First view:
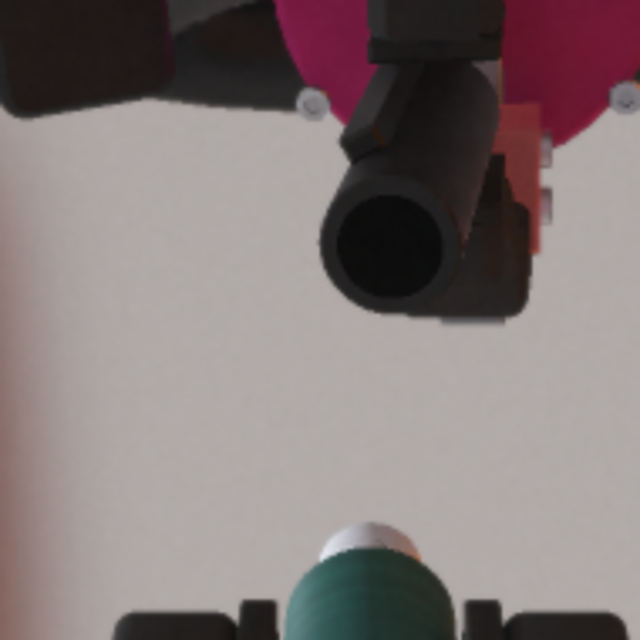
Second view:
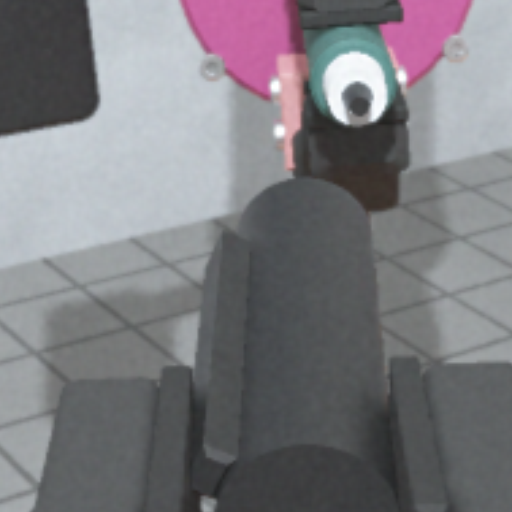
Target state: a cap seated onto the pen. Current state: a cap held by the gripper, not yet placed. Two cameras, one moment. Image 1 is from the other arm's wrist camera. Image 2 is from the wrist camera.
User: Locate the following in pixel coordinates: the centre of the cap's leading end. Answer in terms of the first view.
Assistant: [390, 247]
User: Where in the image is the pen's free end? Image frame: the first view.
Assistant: [370, 539]
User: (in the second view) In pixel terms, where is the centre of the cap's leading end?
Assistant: [304, 239]
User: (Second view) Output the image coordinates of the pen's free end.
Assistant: [359, 106]
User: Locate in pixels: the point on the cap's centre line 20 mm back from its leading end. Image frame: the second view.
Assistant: [305, 344]
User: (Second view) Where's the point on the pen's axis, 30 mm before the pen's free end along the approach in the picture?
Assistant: [376, 174]
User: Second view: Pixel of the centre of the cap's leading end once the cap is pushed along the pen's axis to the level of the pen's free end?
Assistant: [295, 125]
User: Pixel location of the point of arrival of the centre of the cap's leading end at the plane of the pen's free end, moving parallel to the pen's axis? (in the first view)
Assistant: [395, 435]
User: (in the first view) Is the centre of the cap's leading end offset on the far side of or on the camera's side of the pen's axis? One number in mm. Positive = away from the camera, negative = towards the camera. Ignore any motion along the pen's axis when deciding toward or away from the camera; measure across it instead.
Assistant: -7.6
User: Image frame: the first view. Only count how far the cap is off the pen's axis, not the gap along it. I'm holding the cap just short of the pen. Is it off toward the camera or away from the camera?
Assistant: It's off toward the camera.
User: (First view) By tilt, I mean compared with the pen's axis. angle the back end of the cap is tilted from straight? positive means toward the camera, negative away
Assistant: +2°
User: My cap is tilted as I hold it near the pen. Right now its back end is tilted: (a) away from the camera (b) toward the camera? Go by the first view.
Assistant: b
